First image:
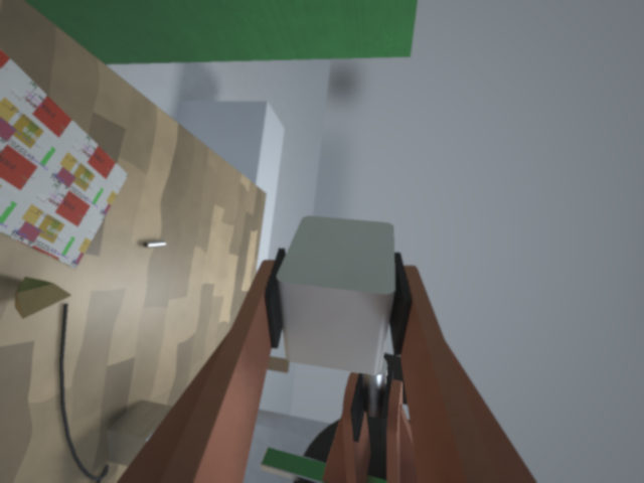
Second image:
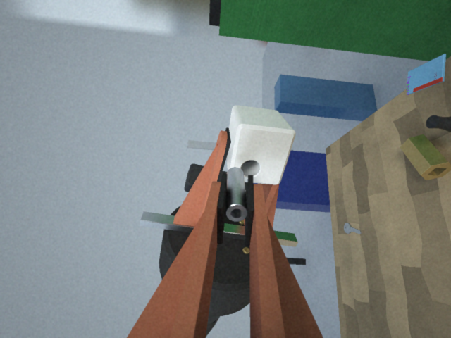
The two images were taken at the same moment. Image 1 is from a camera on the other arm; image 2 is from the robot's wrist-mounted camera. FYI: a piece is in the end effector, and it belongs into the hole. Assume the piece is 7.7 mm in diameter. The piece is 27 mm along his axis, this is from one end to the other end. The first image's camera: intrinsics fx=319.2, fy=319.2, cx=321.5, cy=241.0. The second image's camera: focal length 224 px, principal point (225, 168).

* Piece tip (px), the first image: (374, 364)
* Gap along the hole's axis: 8.8 mm
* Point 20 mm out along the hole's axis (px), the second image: (257, 193)
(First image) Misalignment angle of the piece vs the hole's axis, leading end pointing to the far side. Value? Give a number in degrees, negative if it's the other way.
-3
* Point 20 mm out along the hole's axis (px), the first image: (345, 384)
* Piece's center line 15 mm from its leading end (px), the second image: (235, 193)
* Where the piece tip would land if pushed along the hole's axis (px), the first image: (377, 347)
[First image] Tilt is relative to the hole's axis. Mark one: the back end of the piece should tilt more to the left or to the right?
left
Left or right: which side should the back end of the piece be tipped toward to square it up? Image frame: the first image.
Left
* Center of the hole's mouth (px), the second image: (250, 169)
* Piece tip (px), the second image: (235, 174)
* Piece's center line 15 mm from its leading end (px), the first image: (374, 389)
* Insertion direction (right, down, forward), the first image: [0.00, -0.82, -0.57]
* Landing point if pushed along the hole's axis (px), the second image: (233, 164)
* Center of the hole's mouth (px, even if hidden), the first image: (348, 347)
